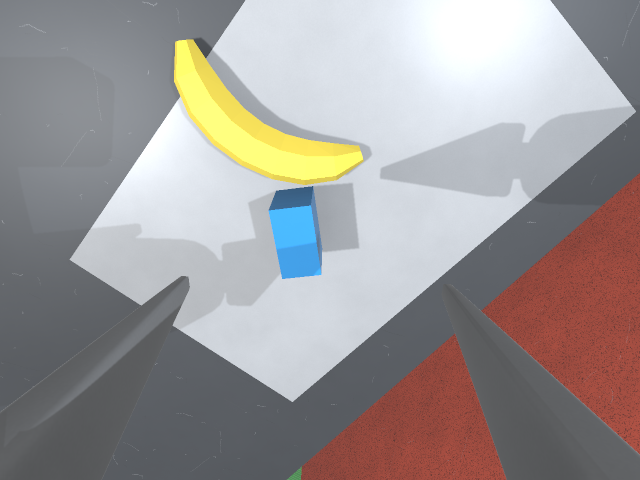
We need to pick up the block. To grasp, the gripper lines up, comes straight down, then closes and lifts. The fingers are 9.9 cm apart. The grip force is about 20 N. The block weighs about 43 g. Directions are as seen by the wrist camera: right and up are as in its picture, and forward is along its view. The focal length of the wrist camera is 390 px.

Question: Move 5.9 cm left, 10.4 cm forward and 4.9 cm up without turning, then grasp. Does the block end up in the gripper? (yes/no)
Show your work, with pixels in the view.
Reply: Open fingertips: [152, 190] and [302, 194]
Their height above the table: 1.3 cm
Way in: a finger hits the block at [299, 212].
Answer: no

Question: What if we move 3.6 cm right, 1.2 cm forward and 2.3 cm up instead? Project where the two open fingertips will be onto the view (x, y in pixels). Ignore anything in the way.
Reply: [284, 223] and [520, 230]

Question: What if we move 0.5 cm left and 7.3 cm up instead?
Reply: [176, 94] and [429, 101]
